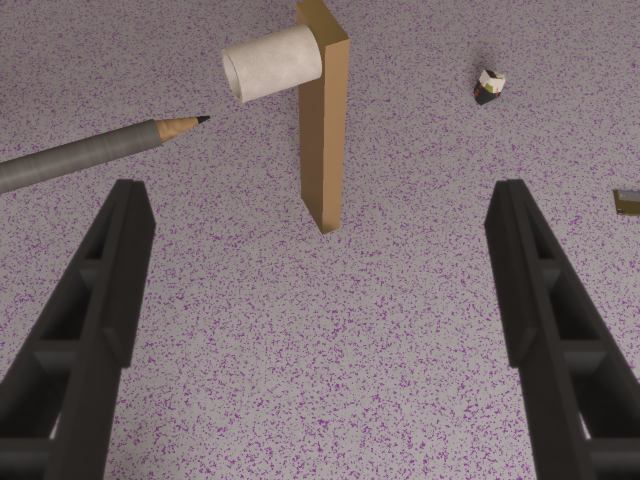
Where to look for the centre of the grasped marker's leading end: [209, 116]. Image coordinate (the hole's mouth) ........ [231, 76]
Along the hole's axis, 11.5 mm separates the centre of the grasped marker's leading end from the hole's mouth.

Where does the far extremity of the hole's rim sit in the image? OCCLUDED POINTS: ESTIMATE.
[227, 78]
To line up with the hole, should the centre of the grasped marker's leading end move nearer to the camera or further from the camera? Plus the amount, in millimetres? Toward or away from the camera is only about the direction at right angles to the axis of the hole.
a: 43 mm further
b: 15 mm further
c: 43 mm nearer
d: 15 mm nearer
d
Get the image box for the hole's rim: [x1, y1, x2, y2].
[223, 54, 240, 98]
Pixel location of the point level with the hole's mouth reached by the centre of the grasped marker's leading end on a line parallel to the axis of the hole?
[235, 108]
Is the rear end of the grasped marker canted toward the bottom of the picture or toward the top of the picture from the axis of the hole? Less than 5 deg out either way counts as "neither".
neither
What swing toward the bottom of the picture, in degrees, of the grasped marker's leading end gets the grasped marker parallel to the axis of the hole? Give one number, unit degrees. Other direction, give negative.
-1.7
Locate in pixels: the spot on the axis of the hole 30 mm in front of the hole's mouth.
[160, 99]
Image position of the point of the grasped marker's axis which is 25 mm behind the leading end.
[152, 133]
